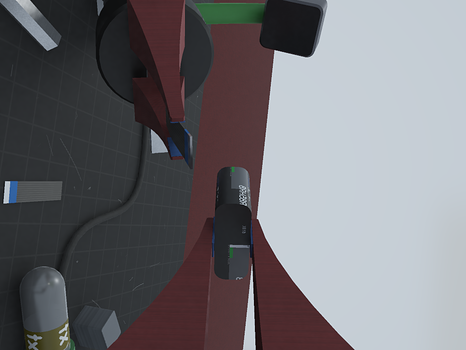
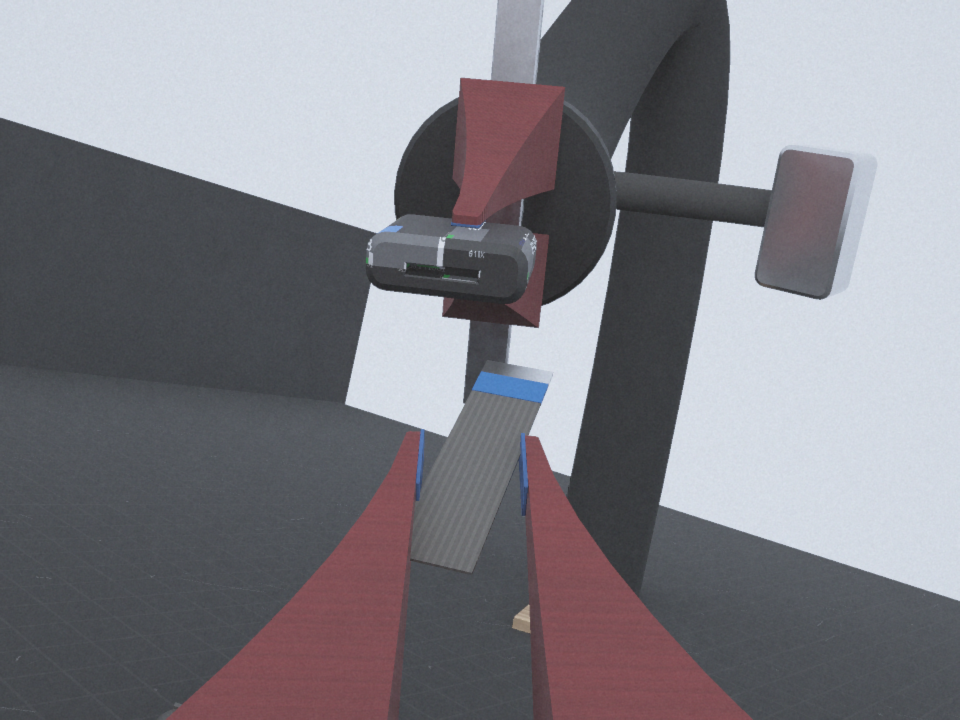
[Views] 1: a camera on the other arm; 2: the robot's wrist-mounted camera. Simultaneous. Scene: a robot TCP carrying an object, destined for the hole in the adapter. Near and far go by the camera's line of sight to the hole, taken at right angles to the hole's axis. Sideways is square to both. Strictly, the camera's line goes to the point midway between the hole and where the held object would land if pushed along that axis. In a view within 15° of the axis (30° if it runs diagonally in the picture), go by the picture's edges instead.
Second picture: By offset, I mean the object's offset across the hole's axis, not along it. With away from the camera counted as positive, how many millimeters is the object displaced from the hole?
7.8 mm

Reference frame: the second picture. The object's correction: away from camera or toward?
Toward the camera.

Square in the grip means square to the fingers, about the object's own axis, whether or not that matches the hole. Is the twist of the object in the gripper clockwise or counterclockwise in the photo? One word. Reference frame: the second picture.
counterclockwise

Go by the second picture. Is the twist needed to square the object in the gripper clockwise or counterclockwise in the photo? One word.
clockwise

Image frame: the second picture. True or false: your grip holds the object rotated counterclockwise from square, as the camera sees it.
True

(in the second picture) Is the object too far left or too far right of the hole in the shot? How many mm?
Right, 21.5 mm

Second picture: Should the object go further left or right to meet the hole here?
left

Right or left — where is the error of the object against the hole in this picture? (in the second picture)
Right

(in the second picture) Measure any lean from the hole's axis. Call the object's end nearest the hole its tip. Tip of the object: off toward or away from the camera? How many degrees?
Toward, 19°

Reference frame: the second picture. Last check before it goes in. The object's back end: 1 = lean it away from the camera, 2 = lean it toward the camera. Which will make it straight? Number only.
2

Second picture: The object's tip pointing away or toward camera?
toward
